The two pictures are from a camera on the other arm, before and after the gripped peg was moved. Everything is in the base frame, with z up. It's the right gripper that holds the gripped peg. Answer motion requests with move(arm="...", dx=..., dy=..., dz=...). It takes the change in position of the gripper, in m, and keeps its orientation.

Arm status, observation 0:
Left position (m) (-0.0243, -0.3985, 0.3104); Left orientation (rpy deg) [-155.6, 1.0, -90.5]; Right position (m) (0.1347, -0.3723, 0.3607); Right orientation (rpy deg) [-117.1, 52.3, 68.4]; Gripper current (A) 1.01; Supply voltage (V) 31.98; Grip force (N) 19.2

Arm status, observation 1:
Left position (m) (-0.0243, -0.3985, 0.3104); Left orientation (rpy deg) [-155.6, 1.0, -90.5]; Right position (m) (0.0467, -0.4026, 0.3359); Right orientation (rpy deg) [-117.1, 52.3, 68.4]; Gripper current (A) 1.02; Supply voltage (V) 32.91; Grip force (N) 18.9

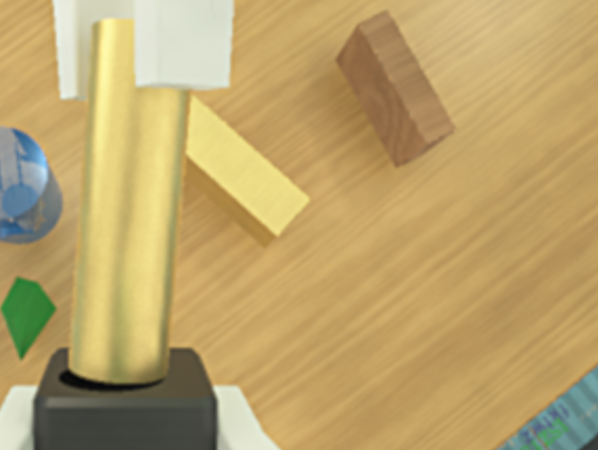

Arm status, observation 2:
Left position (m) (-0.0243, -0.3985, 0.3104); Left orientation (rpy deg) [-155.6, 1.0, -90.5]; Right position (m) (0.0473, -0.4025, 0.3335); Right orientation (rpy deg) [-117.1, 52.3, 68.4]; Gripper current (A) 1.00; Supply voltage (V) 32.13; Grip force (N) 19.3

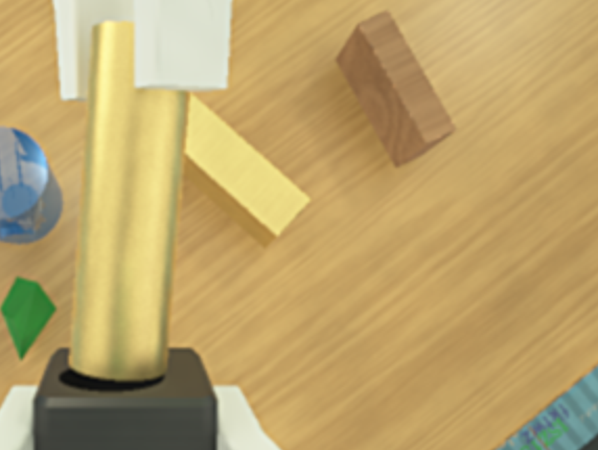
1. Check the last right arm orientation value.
[-117.1, 52.3, 68.4]
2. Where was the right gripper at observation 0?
(0.1347, -0.3723, 0.3607)
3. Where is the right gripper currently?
(0.0473, -0.4025, 0.3335)
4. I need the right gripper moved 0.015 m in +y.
move(arm="right", dx=0.0000, dy=0.0150, dz=0.0000)
